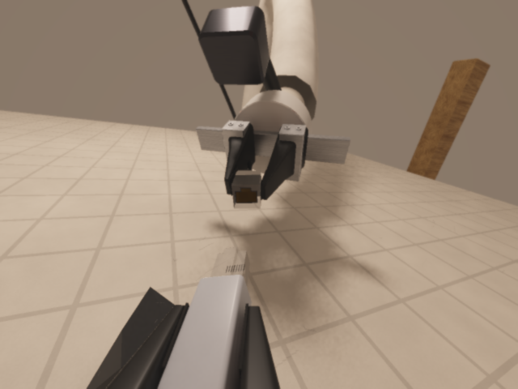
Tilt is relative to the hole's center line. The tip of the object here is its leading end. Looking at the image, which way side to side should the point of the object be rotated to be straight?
Left
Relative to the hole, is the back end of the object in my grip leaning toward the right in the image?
No
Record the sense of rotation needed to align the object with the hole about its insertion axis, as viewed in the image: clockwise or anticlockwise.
clockwise
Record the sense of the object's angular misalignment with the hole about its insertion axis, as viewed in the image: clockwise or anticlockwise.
anticlockwise
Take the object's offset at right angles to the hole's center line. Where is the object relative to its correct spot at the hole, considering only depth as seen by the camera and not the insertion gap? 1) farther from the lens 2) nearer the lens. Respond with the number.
1
